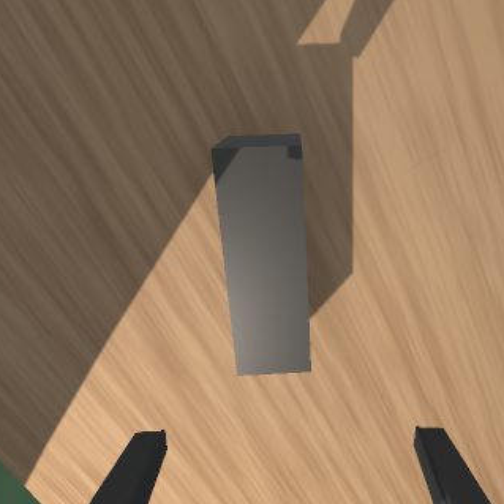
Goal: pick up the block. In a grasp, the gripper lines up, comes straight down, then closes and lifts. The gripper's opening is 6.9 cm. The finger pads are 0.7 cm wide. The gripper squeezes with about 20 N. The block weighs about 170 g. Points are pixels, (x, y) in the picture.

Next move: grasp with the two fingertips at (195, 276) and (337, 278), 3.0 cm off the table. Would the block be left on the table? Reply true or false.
false
